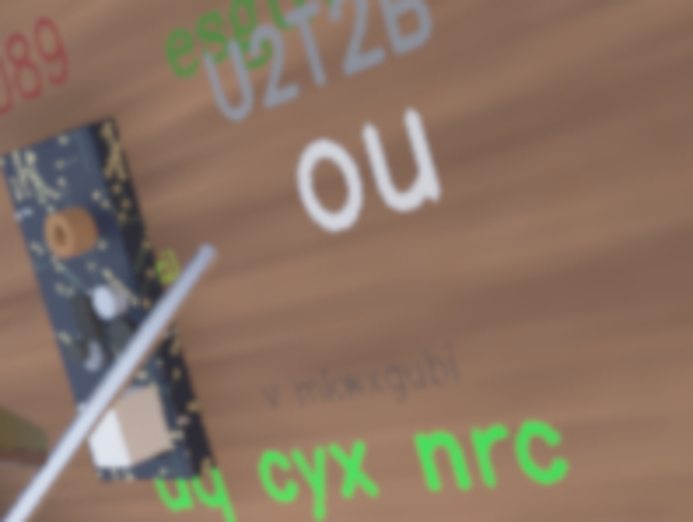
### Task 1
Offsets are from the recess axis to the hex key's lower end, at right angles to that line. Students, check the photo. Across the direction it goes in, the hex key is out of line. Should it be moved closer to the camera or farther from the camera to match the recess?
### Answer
Farther
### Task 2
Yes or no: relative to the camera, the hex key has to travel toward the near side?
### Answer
No
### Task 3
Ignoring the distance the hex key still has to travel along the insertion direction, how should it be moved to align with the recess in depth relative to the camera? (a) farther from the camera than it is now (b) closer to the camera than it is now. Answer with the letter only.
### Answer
a
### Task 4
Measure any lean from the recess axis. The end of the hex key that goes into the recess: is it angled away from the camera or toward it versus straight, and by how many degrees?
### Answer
Toward the camera, 6°
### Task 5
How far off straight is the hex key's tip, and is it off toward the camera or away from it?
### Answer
6°, toward the camera
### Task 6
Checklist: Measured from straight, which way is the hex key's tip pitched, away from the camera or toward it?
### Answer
The tip is pitched 6° toward the camera.
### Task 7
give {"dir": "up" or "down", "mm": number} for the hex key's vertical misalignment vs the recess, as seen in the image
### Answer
{"dir": "down", "mm": 9}
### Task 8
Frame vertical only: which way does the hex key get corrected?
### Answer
Toward the top
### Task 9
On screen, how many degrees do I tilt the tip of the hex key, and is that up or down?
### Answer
30°, down
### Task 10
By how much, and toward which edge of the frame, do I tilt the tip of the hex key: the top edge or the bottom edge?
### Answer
30° toward the bottom edge
